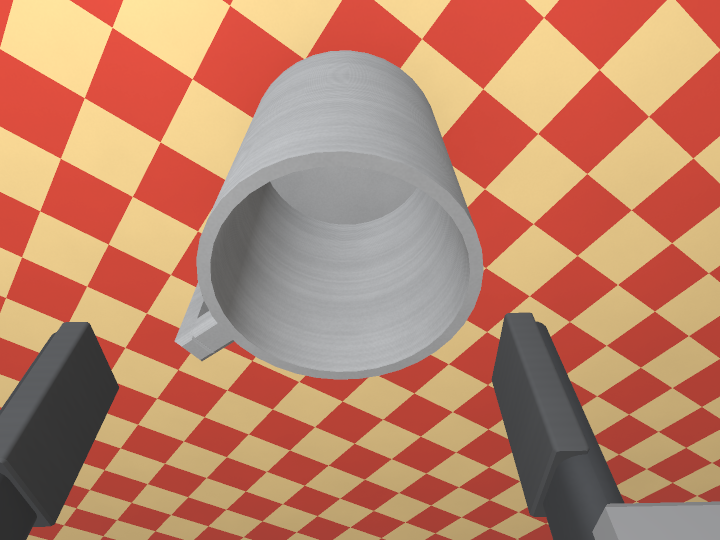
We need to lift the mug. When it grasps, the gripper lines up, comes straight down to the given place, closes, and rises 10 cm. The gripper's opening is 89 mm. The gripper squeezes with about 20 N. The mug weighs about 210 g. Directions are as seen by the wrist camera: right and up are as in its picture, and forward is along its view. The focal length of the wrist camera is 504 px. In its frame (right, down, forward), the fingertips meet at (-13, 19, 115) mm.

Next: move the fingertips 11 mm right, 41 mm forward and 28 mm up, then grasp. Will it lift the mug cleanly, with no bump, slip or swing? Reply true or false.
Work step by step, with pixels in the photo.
Open fingertips: (208, 242) and (496, 236)
Their height above the table: 65 mm
Way in: clear.
The fingers overlap it by 25 mm from their tips.
Width at the pads: 74 mm
Once gripped, the pads press on it head-on.
Weight: about 210 g
Center of mass: (329, 202), 8 mm horizontally from the middle of where it's gripped
The pads can hold that.
Answer: true

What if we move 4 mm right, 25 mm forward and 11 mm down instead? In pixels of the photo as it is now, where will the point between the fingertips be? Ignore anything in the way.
(328, 376)

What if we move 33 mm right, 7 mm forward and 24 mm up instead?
(442, 248)

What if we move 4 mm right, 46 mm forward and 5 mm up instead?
(331, 312)

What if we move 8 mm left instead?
(267, 352)
